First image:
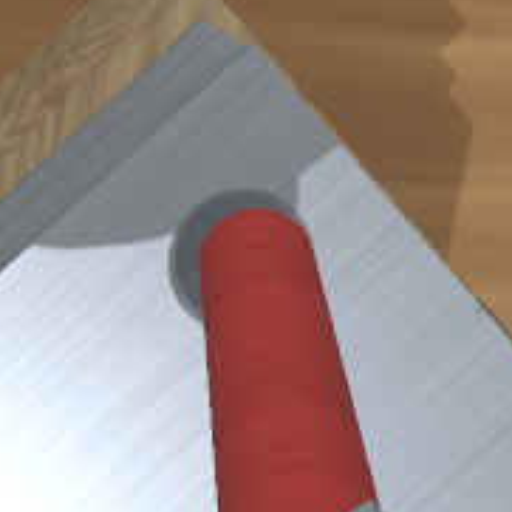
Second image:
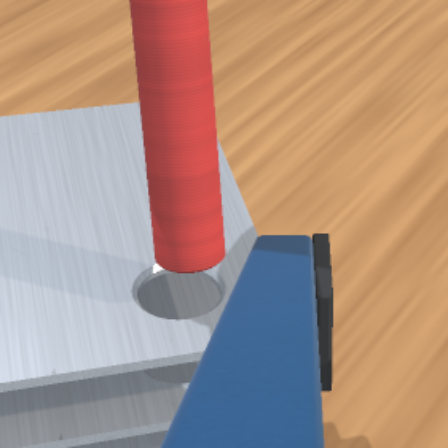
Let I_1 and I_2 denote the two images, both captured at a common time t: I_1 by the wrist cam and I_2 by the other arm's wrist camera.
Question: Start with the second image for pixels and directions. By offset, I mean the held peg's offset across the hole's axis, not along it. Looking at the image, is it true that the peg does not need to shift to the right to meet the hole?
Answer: Yes
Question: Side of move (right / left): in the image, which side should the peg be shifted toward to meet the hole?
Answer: Left
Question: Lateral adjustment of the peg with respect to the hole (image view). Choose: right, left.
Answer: Left
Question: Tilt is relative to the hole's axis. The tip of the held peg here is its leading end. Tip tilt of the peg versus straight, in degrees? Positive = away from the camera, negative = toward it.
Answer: -12°
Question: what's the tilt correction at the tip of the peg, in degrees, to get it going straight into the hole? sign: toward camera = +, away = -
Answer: -12°
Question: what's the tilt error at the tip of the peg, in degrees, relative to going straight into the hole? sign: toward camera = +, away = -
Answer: +12°
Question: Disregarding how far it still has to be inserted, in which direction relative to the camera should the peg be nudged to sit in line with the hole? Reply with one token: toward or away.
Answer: away
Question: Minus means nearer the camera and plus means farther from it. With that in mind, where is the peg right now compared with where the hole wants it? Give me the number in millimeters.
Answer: -1.1 mm
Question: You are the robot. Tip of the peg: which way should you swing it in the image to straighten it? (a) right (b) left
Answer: b
